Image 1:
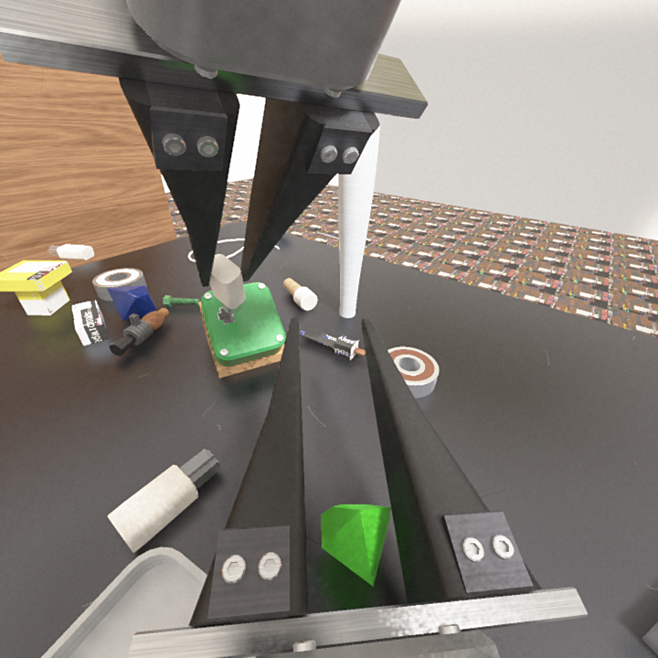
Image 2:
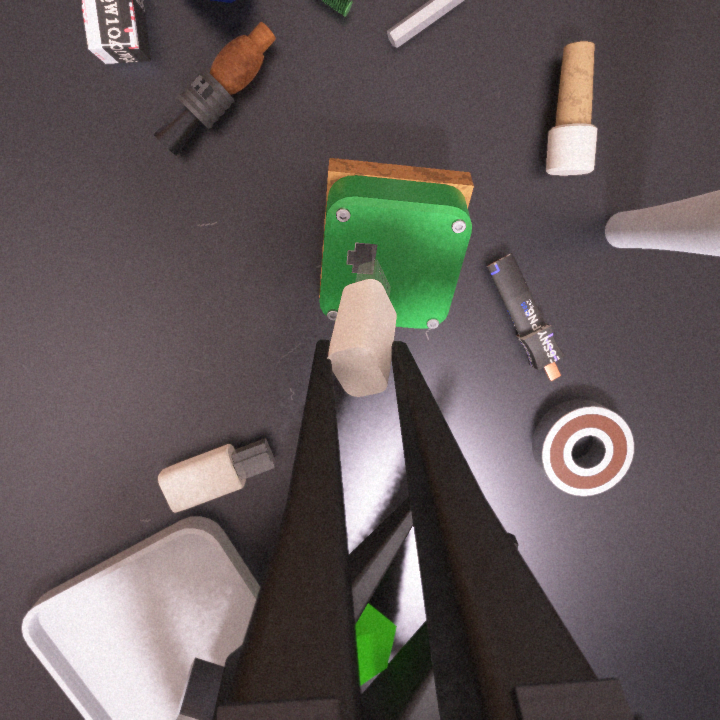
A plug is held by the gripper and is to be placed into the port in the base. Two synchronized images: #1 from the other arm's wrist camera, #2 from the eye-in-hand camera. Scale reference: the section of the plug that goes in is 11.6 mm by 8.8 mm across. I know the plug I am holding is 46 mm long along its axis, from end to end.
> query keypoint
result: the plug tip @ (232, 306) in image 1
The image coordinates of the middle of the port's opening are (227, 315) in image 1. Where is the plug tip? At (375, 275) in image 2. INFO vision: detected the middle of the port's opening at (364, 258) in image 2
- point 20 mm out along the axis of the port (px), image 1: (227, 301)
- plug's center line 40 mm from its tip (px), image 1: (224, 274)
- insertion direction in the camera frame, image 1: [-0.27, 0.40, 0.88]
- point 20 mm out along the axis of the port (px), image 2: (364, 295)
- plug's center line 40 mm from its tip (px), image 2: (360, 358)
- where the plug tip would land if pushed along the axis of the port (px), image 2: (374, 258)
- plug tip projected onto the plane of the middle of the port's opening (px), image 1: (232, 313)
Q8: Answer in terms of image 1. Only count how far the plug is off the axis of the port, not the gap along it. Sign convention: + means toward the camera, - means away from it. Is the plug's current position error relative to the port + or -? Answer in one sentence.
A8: The error is -.
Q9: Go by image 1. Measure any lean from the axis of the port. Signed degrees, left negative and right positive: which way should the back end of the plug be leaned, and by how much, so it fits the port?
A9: +7°
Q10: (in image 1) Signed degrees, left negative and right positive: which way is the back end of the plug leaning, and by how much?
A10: -7°
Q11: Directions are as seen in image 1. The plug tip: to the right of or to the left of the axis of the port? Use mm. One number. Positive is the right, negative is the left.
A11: 3.2
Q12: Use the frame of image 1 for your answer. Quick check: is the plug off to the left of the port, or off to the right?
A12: It's off to the right.
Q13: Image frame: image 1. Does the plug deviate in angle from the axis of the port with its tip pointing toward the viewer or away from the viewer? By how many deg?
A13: away, 1°
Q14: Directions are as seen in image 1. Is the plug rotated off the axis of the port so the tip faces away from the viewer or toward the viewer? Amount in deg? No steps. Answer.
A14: away, 1°
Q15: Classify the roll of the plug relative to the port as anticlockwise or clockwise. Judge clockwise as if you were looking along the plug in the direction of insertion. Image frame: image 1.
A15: anticlockwise
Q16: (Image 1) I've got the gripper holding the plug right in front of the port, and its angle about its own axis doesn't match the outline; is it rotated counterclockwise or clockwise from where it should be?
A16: It's rotated 30° counterclockwise from where it should be.
